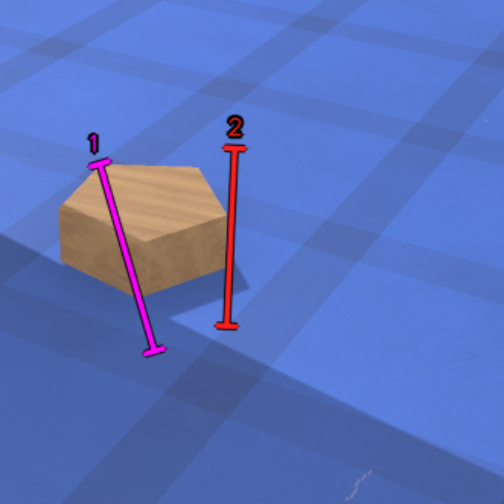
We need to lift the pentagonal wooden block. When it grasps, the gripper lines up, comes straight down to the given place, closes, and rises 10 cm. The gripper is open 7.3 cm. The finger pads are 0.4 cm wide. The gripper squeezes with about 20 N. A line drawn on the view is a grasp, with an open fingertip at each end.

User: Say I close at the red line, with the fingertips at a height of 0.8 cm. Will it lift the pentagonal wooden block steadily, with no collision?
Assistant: No.
